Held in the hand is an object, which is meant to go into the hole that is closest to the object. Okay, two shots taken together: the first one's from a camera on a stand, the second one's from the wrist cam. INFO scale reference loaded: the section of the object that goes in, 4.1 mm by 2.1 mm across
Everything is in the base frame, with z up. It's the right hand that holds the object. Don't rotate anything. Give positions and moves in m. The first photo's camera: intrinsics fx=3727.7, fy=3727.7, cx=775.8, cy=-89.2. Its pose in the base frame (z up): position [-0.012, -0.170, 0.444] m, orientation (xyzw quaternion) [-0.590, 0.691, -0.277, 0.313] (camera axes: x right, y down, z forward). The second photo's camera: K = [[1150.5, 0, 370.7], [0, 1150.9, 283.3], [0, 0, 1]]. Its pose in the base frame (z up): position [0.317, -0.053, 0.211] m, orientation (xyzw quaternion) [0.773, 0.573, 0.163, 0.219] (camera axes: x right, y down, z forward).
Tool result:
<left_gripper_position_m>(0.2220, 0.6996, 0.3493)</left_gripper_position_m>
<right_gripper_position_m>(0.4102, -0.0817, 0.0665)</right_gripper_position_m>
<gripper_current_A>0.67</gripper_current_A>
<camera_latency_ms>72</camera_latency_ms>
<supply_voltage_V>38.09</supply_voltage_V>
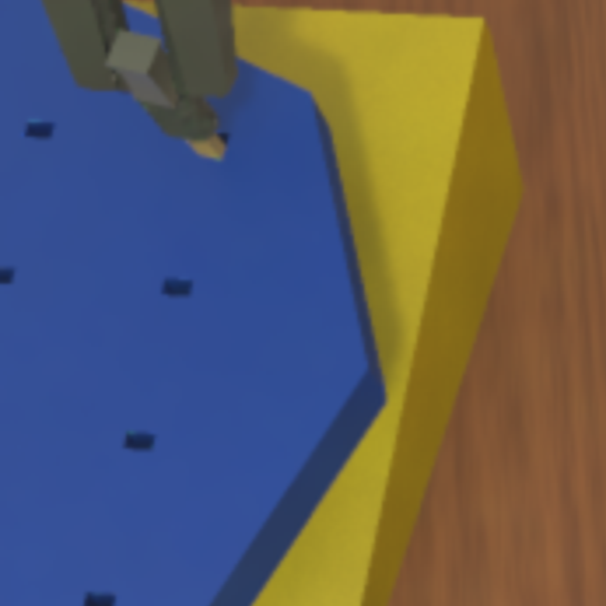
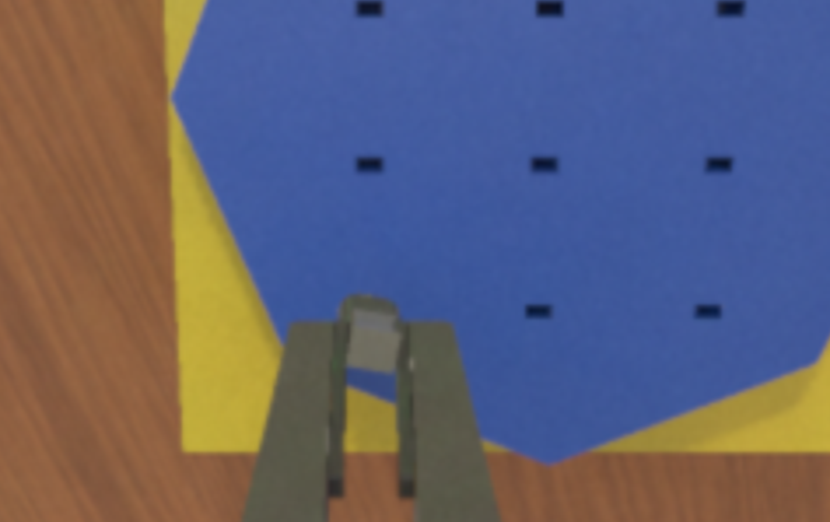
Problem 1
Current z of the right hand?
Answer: 0.0665 m
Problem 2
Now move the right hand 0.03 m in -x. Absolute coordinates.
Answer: (0.3802, -0.0817, 0.0665)
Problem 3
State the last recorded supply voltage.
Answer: 38.09 V
